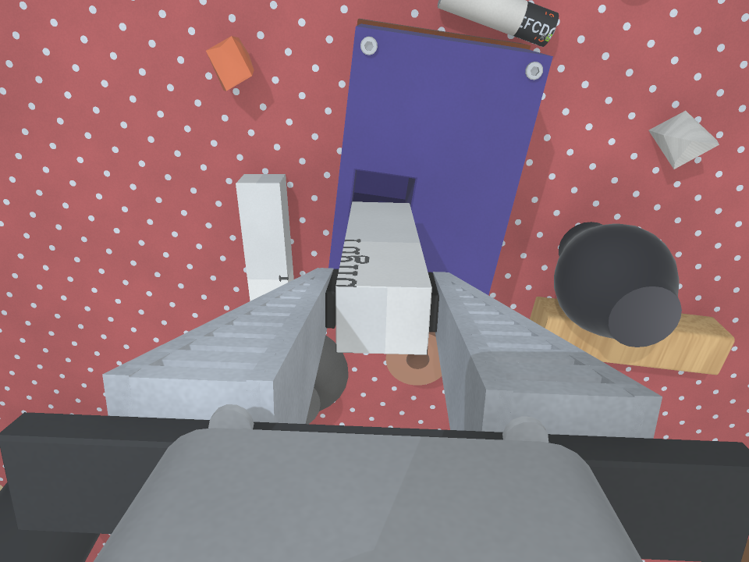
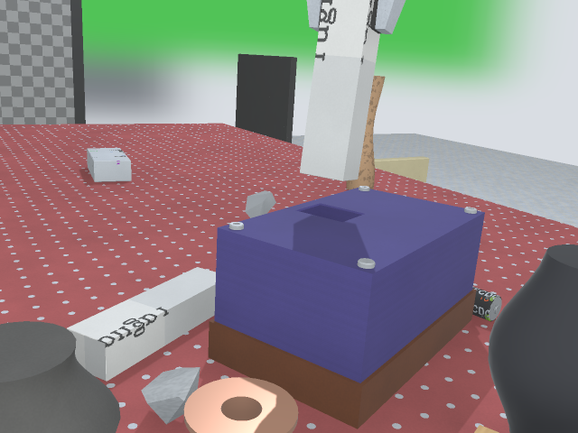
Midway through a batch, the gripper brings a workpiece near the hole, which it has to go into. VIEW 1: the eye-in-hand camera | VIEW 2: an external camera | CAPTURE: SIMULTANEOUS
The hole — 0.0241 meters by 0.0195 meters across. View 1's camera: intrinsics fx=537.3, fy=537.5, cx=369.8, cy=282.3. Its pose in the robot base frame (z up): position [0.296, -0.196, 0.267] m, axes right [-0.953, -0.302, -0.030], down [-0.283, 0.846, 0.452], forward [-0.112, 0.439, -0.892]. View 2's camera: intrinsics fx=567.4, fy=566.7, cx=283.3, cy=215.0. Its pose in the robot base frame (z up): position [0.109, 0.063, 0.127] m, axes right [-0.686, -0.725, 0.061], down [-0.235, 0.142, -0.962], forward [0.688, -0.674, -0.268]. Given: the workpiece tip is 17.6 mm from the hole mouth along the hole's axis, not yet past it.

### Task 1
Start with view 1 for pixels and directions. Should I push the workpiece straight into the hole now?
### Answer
No. Swing the workpiece's tail end 6° away from the camera, pivoting on its tip. Twist it 7° clockwise, as seen from its tail end. Shift the workpiece 4.4 mm toward the camera. Then slide it straight in.

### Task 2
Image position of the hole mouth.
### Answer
[382, 198]

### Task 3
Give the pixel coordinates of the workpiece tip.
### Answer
[380, 224]

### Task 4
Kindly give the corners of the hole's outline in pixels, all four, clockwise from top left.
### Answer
[355, 170], [415, 179], [407, 225], [349, 216]

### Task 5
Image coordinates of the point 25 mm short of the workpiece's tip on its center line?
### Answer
[380, 243]

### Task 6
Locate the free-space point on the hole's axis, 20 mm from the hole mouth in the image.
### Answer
[381, 215]

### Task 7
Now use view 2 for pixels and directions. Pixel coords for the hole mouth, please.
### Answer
[330, 212]

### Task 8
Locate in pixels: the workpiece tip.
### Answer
[328, 176]

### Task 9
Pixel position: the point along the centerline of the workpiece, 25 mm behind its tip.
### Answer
[336, 120]

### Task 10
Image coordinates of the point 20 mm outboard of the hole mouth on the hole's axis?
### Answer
[334, 169]

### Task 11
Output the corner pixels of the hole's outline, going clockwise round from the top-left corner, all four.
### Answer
[297, 210], [320, 203], [363, 213], [341, 221]

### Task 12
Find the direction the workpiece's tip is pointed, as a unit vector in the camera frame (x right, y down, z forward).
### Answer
[-0.13, 0.97, 0.19]

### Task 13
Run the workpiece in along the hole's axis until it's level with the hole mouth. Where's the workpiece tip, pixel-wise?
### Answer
[325, 213]

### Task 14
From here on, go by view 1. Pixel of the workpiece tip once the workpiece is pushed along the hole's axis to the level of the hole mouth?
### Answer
[380, 208]

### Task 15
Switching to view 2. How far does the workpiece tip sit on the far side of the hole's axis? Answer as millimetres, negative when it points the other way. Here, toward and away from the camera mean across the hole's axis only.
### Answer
-3.9

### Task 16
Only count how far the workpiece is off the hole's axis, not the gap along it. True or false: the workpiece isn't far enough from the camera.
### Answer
True
